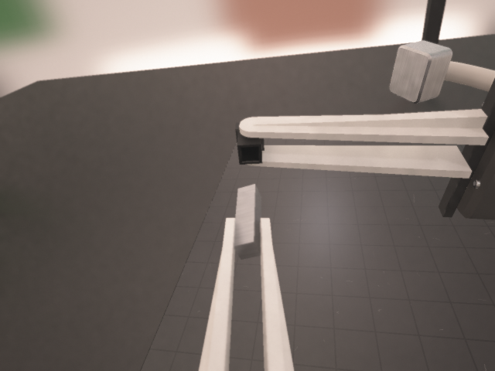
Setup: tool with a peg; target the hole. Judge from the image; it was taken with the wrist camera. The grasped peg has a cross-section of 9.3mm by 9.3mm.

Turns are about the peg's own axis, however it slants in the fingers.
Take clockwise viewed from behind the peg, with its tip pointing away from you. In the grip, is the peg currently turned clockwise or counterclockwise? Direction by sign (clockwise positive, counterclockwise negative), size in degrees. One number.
-21.2
